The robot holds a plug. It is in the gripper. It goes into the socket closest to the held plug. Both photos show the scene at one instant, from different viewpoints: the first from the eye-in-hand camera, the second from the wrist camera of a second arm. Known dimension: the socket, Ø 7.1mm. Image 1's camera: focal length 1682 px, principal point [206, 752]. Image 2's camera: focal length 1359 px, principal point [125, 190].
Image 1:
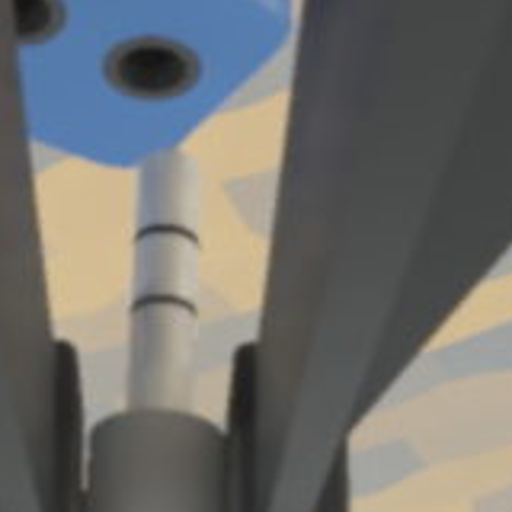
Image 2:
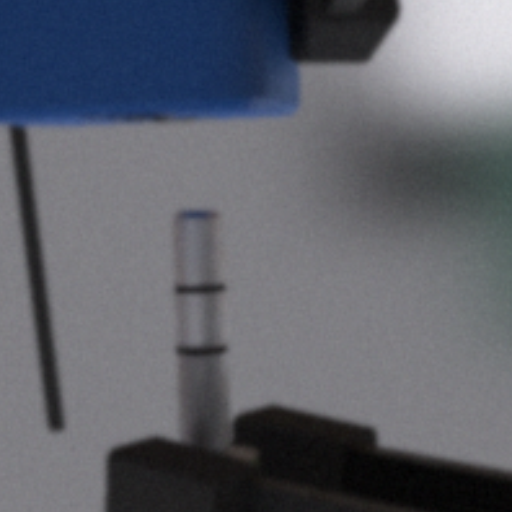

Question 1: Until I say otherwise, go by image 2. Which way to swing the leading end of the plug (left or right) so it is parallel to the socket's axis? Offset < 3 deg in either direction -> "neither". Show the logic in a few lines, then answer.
Leading end at [197, 210]
20 mm back along its center line: [202, 372]
If it were straight, that would be at [203, 371]
The difference has a component of 1.0 px left
At about 8.08 px/mm, that's 1.0 / 8.08 = 0.1 mm
Its back end leans asin(0.1 / 20) = 0° that way
=> neither
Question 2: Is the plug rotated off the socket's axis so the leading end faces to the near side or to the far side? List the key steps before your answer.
Leading end at [197, 210]
20 mm back along its center line: [202, 372]
If it were straight, that would be at [203, 371]
The difference has a component of 1.1 px to the near side
At about 1.35 px/mm, that's 1.1 / 1.35 = 0.8 mm
Its back end leans asin(0.8 / 20) = 2° that way, so its leading end points to the far side
=> Far side
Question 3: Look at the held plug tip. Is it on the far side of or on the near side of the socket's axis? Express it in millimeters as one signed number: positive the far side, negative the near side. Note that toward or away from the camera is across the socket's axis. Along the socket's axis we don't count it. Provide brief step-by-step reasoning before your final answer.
Image 2: leading end at [197, 210], socket at [178, 119]
Image 1: leading end at [169, 162], socket at [151, 69]
Let g be the gap along the axis, d the offset away from image 2's camera, and s the offset to the right in image 2
s ≈ 1.9 mm
In image 2 it looks 11.2 mm out along the axis: 1.0 g + 0.02 d = 11.2
In image 1 it looks 1.8 mm across the axis (right is positive): 0.76 d + 0.66 s = 1.8
Solving: g = 11.2 mm, d = 0.7 mm
=> 0.7
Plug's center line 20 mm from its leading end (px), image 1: [162, 344]
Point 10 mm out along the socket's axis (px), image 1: [151, 156]
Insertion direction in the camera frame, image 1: [0.00, -0.97, 0.26]
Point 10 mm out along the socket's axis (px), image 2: [181, 201]
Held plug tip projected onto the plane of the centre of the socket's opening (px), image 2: [193, 119]
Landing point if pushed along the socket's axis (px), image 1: [169, 63]
